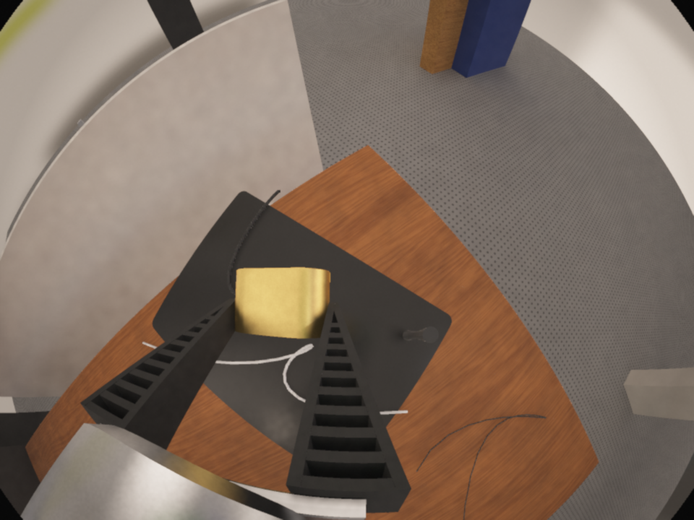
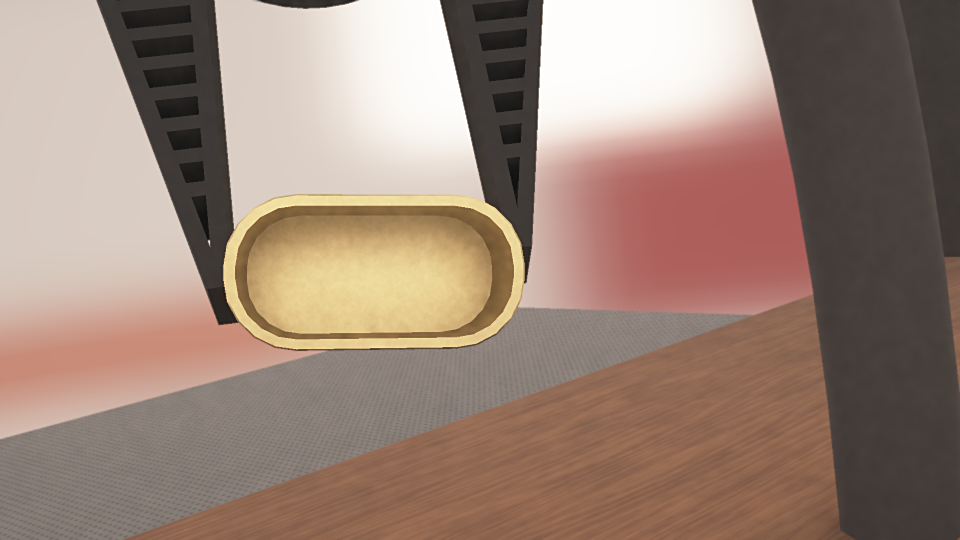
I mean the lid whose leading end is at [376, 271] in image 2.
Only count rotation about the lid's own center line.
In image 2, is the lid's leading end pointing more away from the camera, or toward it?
toward
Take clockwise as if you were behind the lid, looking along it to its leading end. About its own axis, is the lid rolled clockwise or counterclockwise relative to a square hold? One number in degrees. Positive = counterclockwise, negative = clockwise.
7.3
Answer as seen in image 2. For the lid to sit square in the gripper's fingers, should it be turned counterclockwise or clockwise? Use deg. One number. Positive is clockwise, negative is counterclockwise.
-7.3
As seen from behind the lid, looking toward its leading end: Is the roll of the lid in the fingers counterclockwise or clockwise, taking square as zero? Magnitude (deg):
counterclockwise, 7.3°
